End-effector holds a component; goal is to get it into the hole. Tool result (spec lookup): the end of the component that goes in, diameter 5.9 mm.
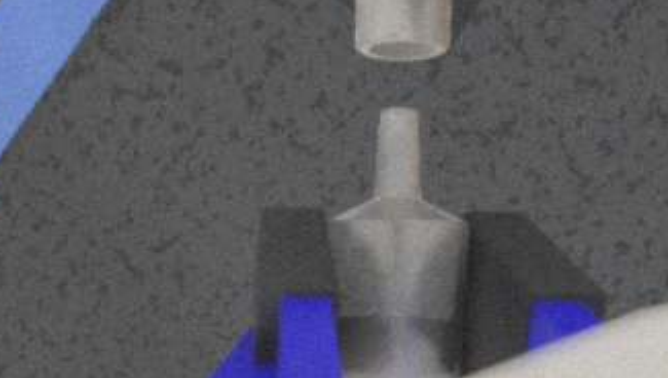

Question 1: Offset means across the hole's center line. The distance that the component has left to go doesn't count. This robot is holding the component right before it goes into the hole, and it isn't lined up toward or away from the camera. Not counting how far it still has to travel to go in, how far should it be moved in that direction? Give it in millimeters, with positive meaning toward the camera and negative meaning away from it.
+8.9 mm

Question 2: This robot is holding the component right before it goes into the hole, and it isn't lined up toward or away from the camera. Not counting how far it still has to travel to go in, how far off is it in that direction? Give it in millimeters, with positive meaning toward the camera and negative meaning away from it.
-8.9 mm

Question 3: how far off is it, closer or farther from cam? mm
farther, 8.9 mm
